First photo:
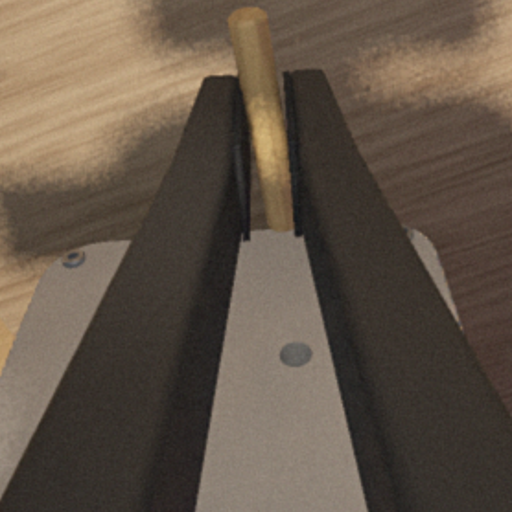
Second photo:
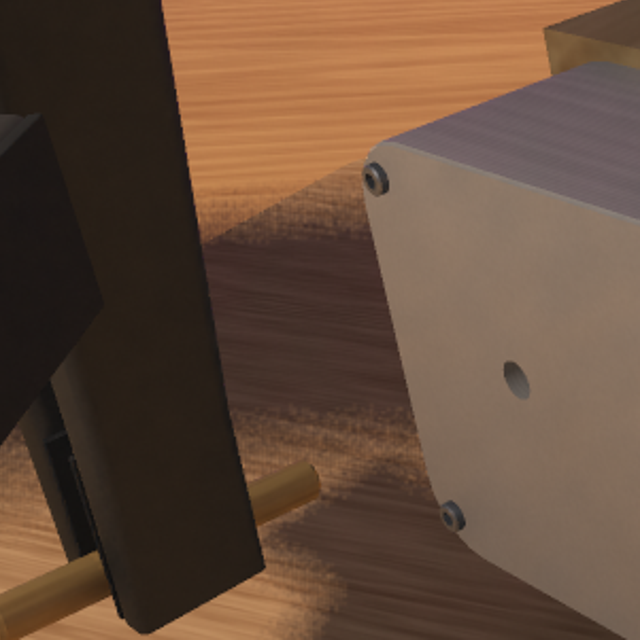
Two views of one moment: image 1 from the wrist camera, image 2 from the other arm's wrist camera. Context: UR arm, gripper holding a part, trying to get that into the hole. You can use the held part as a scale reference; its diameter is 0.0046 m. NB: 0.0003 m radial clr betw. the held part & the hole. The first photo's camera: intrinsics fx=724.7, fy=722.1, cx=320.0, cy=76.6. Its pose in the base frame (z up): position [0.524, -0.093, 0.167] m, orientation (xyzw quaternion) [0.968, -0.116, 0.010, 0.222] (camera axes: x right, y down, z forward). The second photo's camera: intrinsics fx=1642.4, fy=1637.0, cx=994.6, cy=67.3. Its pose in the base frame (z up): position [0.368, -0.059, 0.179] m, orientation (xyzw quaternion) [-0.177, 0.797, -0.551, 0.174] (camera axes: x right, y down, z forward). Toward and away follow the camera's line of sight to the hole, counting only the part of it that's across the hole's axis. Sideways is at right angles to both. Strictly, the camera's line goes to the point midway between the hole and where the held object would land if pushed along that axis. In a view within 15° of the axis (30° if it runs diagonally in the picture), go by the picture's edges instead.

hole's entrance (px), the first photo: [295, 354]
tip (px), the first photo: [284, 222]
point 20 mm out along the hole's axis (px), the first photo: [288, 251]
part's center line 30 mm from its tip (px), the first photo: [250, 33]
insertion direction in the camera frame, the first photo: [0.04, 0.90, 0.43]
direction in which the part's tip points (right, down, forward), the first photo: [0.11, 0.84, 0.53]
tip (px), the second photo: [310, 478]
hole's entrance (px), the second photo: [516, 380]
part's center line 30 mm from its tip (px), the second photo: [18, 612]
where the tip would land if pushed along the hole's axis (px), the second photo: [515, 370]
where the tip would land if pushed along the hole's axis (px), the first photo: [294, 361]
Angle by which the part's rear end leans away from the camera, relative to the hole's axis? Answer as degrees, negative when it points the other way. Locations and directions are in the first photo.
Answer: -6
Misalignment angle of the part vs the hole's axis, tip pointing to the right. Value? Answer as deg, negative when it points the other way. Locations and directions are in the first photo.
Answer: 4
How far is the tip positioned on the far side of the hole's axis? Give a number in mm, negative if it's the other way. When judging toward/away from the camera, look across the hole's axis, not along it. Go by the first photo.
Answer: -1.5
